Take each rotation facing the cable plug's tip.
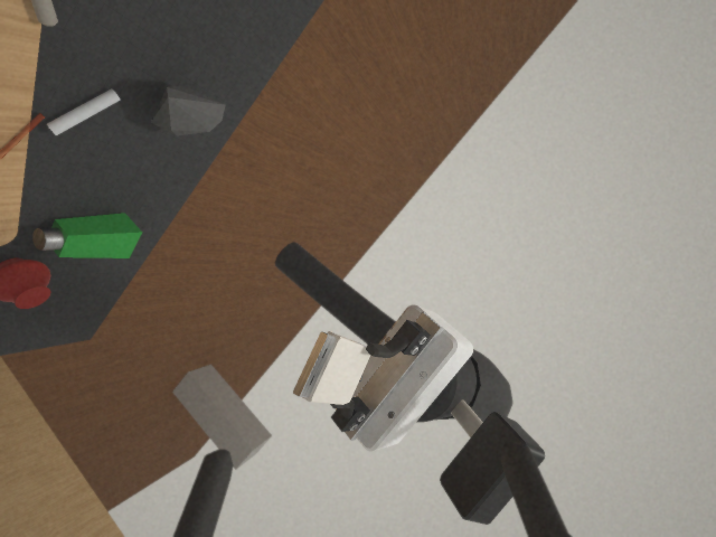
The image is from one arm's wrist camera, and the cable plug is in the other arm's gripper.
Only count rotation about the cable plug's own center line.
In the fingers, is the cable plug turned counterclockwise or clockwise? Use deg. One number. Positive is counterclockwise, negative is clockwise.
18.4
